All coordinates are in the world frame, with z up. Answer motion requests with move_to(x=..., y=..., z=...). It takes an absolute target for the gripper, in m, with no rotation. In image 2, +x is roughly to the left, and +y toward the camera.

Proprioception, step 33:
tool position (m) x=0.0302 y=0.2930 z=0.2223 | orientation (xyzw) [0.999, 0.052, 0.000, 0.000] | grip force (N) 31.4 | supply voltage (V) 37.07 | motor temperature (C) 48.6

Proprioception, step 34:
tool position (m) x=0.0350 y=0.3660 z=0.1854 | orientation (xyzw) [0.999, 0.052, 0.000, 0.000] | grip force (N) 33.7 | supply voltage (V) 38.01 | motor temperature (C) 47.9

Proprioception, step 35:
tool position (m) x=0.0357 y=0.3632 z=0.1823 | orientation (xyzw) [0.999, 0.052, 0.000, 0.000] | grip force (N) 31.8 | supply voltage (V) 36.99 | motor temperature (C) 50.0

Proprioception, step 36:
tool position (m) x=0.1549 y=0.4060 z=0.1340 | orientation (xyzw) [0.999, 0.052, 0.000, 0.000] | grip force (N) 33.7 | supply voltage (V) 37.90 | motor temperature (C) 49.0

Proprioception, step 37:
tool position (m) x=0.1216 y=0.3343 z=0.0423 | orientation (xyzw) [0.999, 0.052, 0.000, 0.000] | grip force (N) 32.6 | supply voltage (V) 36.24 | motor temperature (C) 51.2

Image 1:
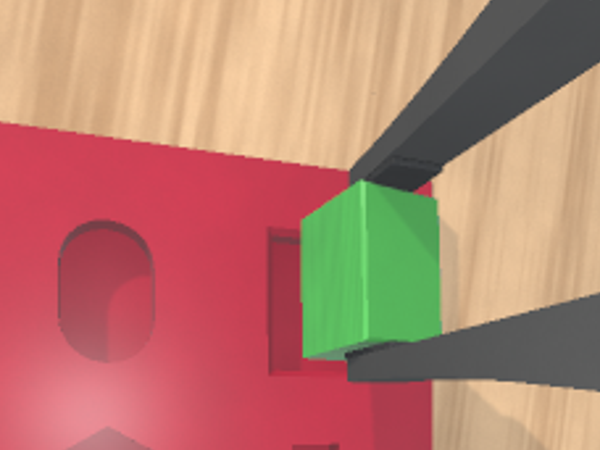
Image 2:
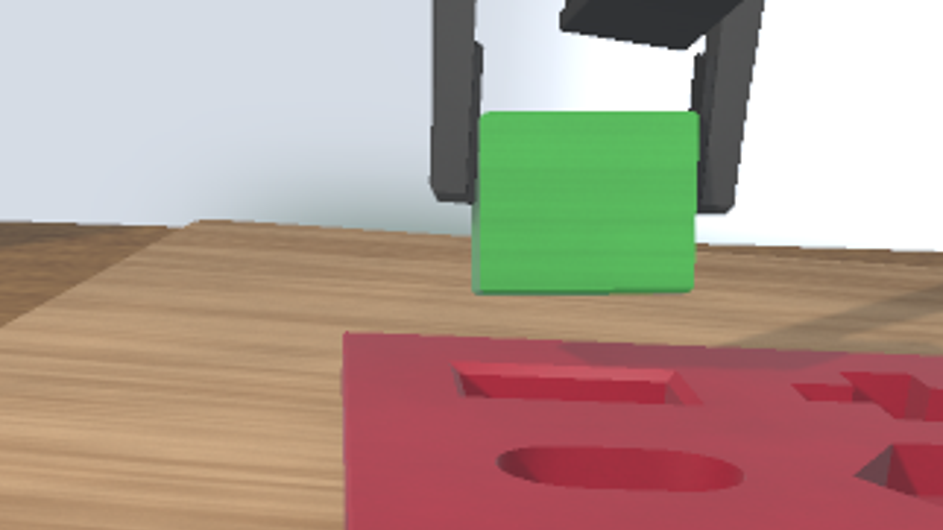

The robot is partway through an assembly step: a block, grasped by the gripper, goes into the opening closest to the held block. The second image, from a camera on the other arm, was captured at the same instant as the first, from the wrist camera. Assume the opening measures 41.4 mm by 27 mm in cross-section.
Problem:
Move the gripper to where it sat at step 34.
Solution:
move_to(x=0.0350, y=0.3660, z=0.1854)

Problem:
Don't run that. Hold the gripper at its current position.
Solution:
move_to(x=0.1216, y=0.3343, z=0.0423)
